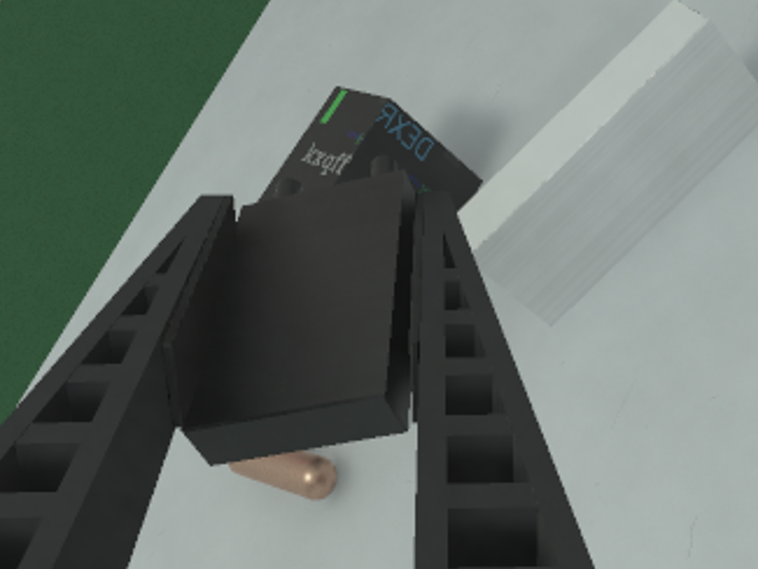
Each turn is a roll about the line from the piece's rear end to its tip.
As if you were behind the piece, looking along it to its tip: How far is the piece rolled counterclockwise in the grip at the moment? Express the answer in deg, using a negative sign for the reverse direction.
17
